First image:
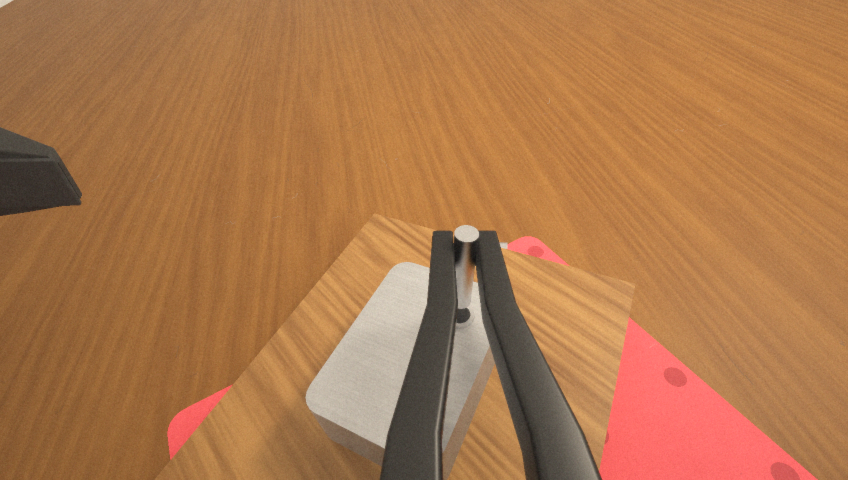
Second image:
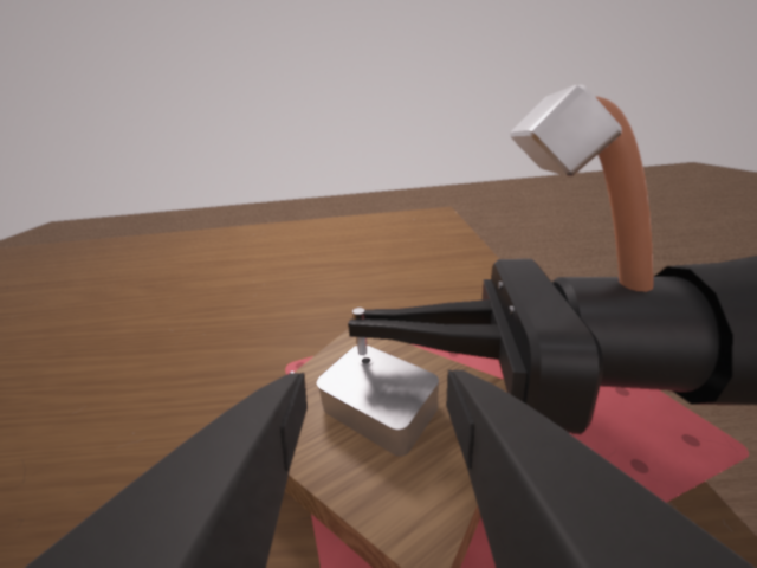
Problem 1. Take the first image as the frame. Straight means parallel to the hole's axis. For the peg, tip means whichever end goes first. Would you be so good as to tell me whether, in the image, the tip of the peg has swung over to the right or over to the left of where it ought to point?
It has swung 5.4° over to the left.
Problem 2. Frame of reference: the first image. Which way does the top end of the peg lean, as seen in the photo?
Right
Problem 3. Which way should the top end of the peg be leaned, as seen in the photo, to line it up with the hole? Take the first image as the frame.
Left
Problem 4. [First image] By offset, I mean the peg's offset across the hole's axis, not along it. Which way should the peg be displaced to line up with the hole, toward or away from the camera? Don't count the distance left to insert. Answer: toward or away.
toward
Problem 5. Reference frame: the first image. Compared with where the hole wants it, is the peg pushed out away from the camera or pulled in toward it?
Pushed out
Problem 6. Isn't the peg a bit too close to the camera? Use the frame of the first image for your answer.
No
